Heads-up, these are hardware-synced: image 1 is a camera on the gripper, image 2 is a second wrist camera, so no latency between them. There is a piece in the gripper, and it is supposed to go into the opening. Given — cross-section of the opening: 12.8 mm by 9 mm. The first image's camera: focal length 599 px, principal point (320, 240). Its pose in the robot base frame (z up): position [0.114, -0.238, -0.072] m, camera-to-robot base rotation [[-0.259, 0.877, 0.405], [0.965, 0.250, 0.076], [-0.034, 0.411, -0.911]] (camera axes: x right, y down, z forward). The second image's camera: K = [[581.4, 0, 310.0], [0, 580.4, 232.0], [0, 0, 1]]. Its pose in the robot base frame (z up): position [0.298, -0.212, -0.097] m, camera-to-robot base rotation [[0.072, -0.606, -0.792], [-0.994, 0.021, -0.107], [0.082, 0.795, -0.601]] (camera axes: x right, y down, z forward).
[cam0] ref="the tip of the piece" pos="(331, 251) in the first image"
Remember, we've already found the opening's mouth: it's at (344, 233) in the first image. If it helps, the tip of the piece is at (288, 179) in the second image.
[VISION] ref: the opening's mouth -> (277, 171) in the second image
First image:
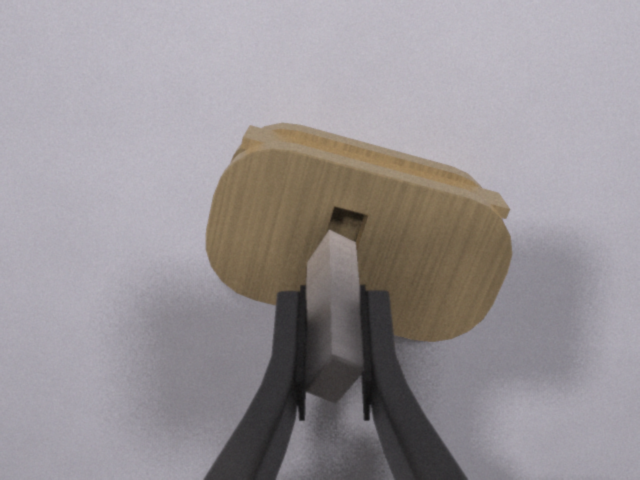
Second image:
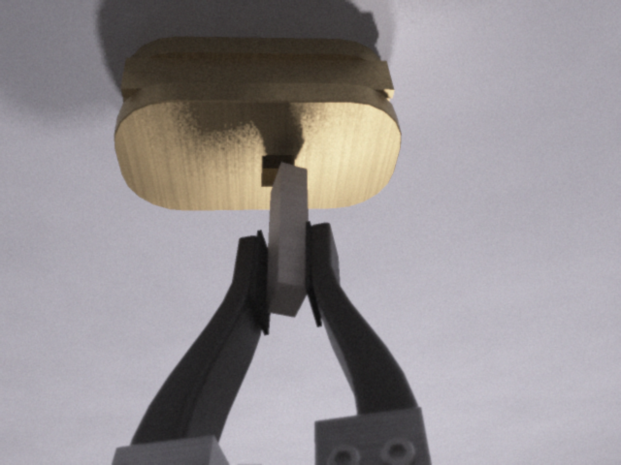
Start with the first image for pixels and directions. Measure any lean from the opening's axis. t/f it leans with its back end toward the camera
false
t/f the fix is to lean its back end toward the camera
true
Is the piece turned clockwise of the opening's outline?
Yes.
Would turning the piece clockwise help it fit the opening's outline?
No.
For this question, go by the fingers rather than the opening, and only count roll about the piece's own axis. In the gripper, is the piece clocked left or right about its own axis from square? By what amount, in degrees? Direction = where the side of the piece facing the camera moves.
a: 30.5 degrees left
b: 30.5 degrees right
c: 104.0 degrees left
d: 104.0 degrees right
b
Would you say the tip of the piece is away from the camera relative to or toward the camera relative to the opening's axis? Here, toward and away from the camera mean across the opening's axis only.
Away
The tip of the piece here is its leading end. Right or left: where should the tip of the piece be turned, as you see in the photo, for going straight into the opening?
right
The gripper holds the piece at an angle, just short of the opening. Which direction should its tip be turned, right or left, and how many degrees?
Right, 1.9 degrees
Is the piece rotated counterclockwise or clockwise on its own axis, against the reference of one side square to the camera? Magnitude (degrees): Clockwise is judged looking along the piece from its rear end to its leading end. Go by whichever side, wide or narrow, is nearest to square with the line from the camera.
Clockwise, 31.2 degrees
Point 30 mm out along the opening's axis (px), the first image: (344, 290)
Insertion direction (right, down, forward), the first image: [0.03, -0.41, 0.91]
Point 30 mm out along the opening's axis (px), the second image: (283, 255)
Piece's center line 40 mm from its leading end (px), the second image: (287, 288)
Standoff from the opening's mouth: 6.0 mm
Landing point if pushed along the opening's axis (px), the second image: (287, 164)
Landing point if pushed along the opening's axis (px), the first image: (331, 241)
